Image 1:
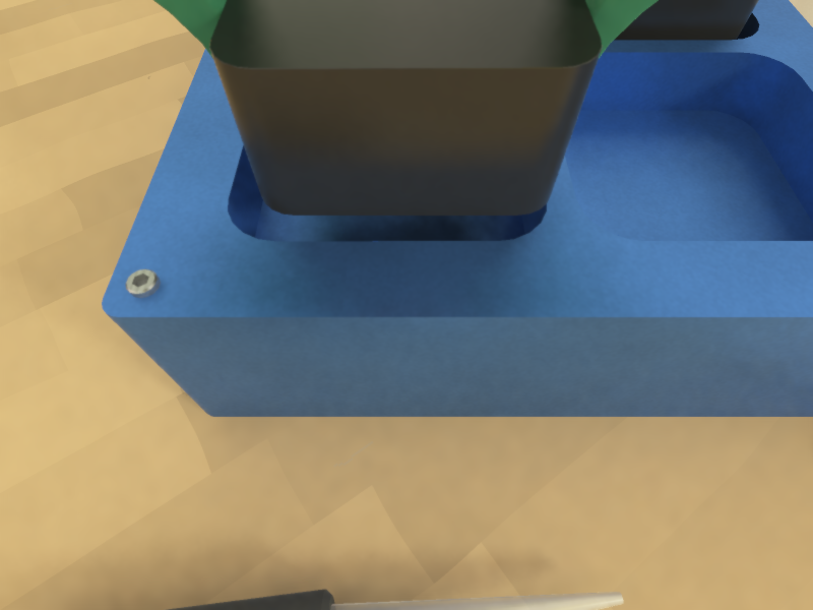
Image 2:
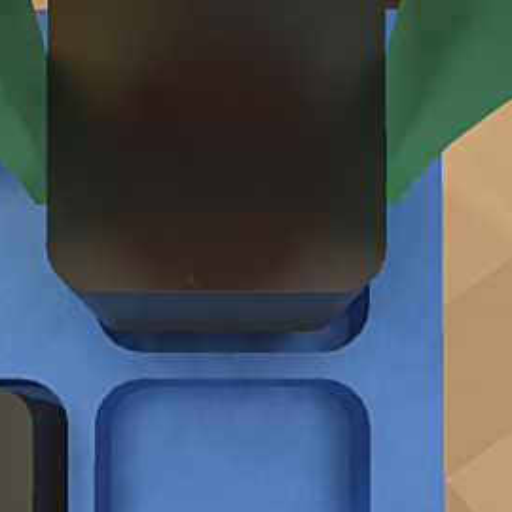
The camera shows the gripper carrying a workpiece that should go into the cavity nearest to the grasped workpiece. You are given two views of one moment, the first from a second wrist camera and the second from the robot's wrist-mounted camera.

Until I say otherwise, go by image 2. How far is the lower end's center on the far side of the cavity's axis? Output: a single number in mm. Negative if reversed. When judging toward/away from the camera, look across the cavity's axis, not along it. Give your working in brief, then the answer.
Image 2: lower end at (216, 207), cavity at (232, 215)
Image 1: lower end at (406, 120), cavity at (389, 131)
Let g be the gap along the axis, d the offset away from image 2's camera, and s the offset to the right in image 2
s ≈ -3.2 mm
In image 2 it looks 1.2 mm out along the axis: 0.43 g + 0.9 d + 0.03 s = 1.2
In image 1 it looks 1.9 mm out along the axis: 0.8 g - 0.6 d + 0.05 s = 1.9
Solving: g = 2.7 mm, d = 0.2 mm
Answer: +0.2
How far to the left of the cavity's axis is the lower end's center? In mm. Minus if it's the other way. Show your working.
Lower end at (216, 207), cavity at (232, 215)
Gap along the axis ≈ 2.7 mm
Pushed straight in, it lands at (216, 214)
Its miss has a component of 16.1 px left
Scale that way ≈ 5.1 px/mm
Offset = 16.1 / 5.1 = 3.2 mm
Answer: +3.2
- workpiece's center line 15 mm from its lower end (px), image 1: (405, 37)
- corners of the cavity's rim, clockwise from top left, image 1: (269, 52), (514, 52), (555, 241), (216, 241)
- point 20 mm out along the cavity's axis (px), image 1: (385, 21)
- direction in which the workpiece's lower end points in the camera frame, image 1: [0.00, 0.54, 0.84]
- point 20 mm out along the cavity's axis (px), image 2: (236, 153)
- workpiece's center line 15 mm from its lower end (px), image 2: (216, 161)
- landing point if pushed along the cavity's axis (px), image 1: (406, 132)
